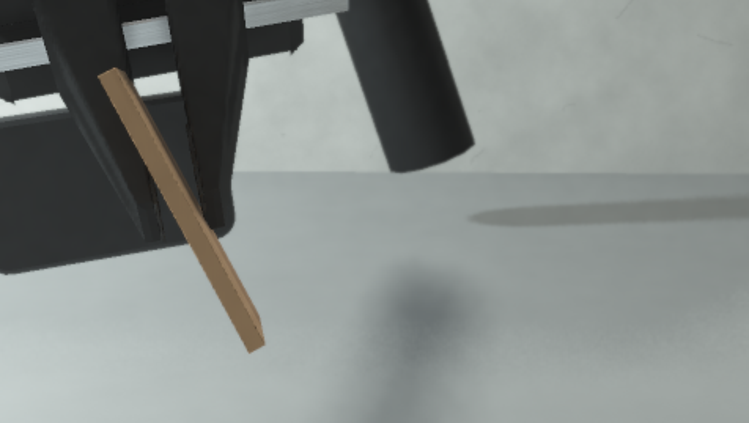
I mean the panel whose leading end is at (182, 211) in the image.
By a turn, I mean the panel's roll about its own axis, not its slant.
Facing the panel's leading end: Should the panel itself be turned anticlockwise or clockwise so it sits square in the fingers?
Clockwise
